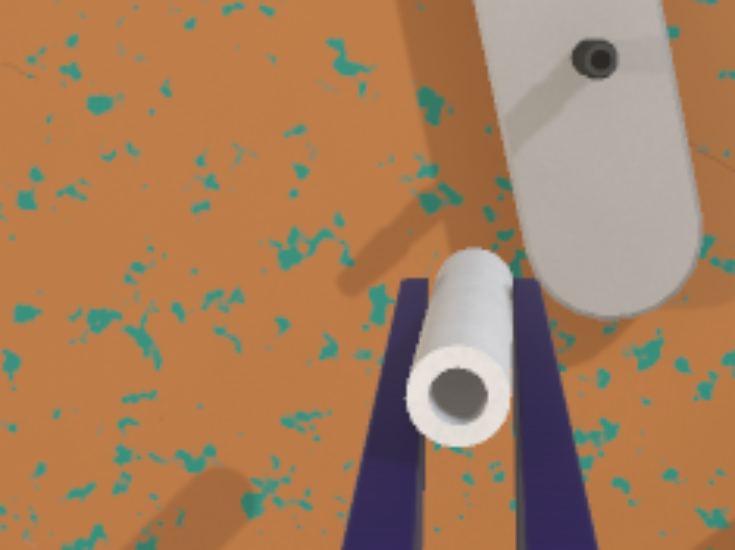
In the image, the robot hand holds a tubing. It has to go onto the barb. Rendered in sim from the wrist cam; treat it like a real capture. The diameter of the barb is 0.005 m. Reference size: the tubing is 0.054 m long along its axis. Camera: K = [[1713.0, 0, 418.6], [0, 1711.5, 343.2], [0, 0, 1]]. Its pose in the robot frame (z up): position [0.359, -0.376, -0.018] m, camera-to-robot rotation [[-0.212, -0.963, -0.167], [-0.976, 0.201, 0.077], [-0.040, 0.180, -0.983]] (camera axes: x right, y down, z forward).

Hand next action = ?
Tilt the tubing's rear end 2° toward the top of the picture, pivoting on its leading end. Shift the tubing 15 mm to the right and 27 mm toward the top of the picture. Then slide it straight on.

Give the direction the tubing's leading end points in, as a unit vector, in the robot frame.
[0.03, -0.03, -1.00]

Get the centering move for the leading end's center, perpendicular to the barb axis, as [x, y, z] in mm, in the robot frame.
[23.3, -20.3, 0.0]

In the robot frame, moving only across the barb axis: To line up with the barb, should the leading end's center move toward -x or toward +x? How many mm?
23 mm +x

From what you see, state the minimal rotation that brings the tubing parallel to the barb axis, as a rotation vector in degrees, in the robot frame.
[2, 2, 0]
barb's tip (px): [600, 60]
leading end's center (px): [474, 286]
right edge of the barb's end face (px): [617, 60]
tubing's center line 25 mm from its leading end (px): [468, 329]
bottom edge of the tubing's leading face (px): [474, 324]
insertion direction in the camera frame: [0.04, -0.18, 0.98]
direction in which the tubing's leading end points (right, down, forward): [0.06, -0.22, 0.97]
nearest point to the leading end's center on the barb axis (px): [602, 60]
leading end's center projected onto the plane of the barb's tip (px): [474, 283]
